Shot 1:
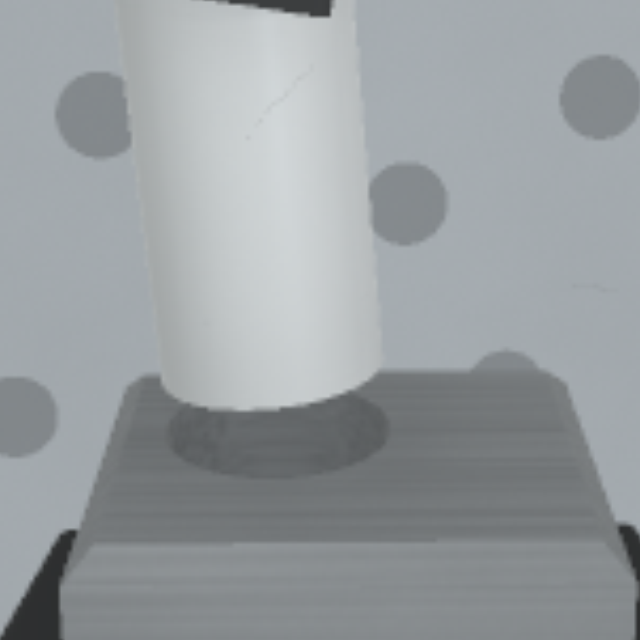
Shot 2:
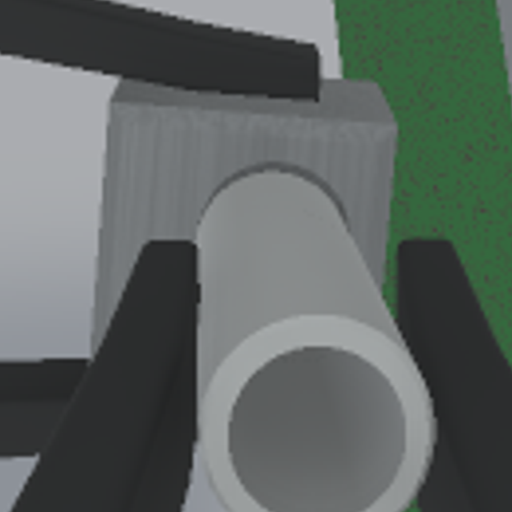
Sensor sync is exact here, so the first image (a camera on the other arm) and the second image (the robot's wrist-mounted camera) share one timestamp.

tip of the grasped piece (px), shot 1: [272, 367]
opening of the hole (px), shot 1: [278, 428]
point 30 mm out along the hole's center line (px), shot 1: [269, 92]
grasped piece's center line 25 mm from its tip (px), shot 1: [242, 81]
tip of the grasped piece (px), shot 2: [271, 247]
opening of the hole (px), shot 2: [274, 236]
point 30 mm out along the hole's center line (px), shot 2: [278, 317]
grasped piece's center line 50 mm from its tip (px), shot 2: [302, 375]
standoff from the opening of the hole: 6 mm
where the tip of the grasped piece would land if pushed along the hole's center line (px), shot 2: [270, 234]
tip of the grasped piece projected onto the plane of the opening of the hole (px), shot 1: [274, 430]
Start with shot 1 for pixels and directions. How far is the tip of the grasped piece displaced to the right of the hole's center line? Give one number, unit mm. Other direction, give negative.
0
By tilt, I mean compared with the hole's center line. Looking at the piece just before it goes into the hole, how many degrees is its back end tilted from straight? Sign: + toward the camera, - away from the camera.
-2.3°
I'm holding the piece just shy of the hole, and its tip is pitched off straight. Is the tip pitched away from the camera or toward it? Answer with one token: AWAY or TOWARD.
TOWARD
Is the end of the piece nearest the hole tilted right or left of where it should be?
right
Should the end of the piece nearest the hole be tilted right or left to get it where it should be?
left
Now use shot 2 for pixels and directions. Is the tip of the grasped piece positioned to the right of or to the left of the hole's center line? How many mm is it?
0 mm
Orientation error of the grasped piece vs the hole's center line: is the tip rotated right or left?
left
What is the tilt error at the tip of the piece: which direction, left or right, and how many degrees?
Left, 2.6°
